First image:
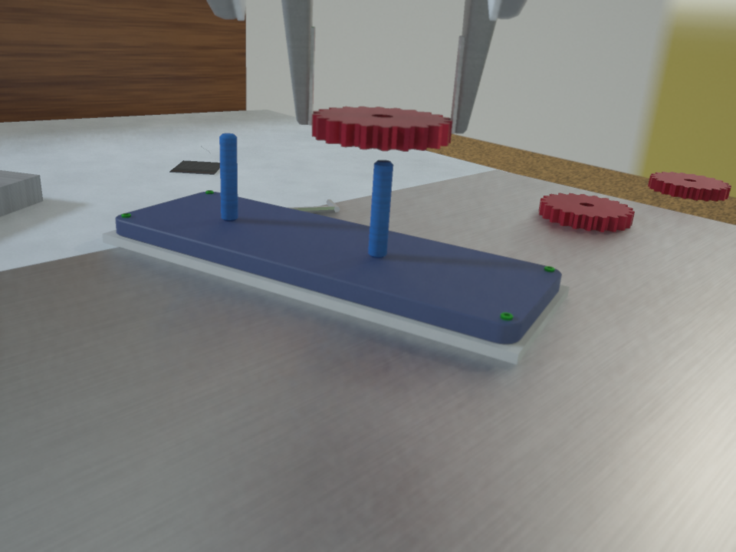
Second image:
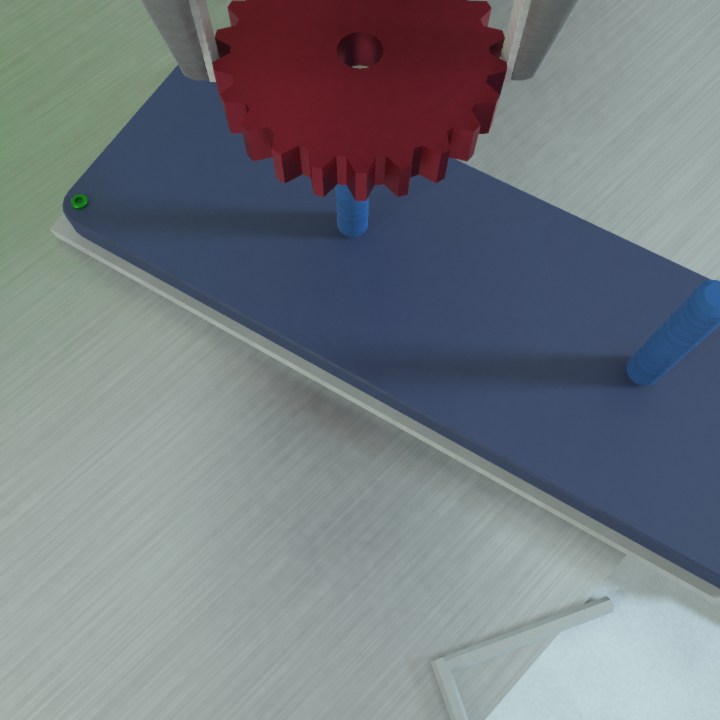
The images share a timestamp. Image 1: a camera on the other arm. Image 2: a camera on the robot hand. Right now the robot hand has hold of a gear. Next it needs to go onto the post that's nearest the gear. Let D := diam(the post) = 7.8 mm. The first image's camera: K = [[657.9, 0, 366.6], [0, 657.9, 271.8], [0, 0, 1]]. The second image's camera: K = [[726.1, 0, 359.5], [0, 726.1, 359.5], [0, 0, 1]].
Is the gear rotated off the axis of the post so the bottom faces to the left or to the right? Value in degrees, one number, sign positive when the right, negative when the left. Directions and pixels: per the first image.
1

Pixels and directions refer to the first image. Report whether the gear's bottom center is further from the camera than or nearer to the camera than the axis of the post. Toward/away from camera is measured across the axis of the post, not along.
Nearer

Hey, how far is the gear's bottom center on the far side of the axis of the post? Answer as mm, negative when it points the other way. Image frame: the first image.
-1
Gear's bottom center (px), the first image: [381, 137]
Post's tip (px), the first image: [383, 161]
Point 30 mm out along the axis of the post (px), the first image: [389, 81]
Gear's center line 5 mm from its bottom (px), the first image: [381, 124]
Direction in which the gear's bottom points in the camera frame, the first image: [-0.05, 0.93, 0.36]
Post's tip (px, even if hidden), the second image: [350, 120]
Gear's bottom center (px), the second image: [359, 82]
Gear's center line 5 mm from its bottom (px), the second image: [360, 63]
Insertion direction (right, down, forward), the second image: [0.00, 0.37, 0.93]
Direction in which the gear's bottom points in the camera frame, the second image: [-0.01, 0.37, 0.93]
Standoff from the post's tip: 9 mm
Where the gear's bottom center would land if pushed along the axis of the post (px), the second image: [359, 115]
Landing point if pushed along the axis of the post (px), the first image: [379, 161]

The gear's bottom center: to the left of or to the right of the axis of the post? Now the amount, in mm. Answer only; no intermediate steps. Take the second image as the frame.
Right, 2 mm

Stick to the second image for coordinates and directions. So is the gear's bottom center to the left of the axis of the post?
No
